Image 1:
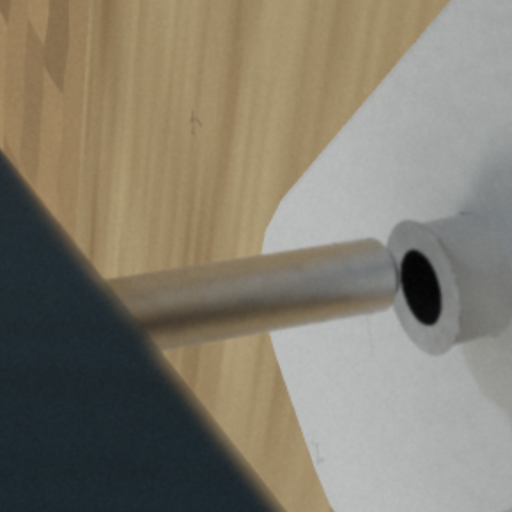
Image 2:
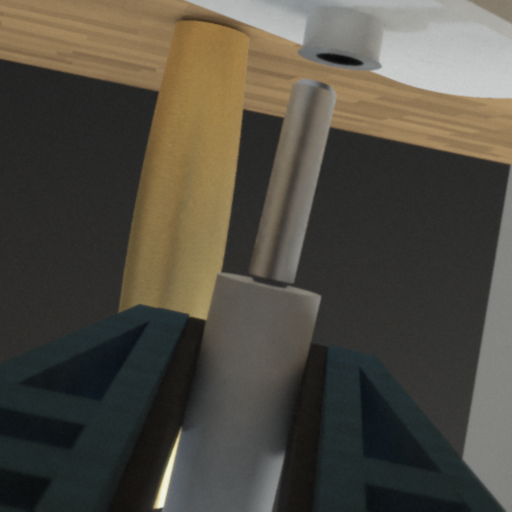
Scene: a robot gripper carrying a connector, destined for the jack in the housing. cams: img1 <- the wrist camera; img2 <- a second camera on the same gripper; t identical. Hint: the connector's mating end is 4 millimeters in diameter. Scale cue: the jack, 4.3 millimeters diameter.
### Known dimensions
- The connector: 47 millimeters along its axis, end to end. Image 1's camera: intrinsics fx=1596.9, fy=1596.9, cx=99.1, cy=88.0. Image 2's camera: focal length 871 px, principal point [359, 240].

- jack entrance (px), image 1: [421, 287]
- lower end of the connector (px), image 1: [385, 272]
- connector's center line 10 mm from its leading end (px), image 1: [216, 301]
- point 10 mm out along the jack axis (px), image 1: [256, 326]
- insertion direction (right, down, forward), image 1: [0.93, -0.16, 0.33]
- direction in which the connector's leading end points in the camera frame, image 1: [0.93, -0.11, 0.35]
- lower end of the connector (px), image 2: [316, 83]
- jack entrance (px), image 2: [339, 59]
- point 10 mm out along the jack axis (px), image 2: [321, 171]
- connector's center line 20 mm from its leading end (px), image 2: [264, 306]
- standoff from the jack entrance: 3 mm
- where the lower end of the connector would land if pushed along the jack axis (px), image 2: [320, 54]
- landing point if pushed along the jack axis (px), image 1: [427, 263]
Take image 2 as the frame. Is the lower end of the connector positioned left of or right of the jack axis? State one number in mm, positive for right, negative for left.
-2
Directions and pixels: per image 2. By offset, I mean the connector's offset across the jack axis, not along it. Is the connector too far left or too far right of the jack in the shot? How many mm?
Left, 2 mm
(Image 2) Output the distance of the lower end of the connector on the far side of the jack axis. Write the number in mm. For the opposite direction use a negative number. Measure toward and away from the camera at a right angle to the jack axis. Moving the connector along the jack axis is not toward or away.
0
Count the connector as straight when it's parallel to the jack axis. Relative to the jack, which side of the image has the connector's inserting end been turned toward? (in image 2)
Right
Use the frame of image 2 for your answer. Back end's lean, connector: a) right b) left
b
